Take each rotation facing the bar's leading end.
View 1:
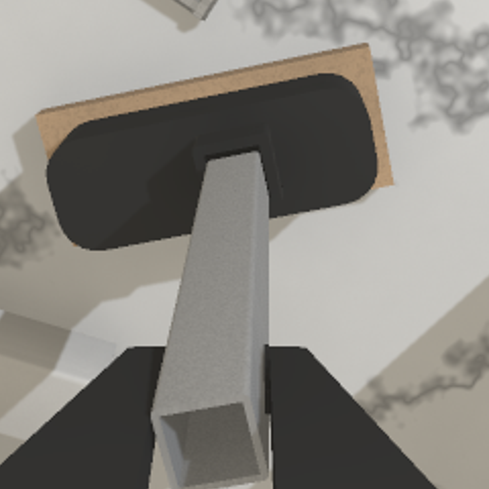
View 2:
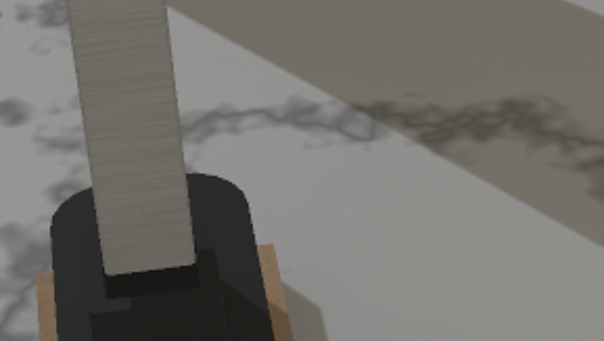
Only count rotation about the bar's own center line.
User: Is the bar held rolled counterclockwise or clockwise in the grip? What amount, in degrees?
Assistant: Clockwise, 12°
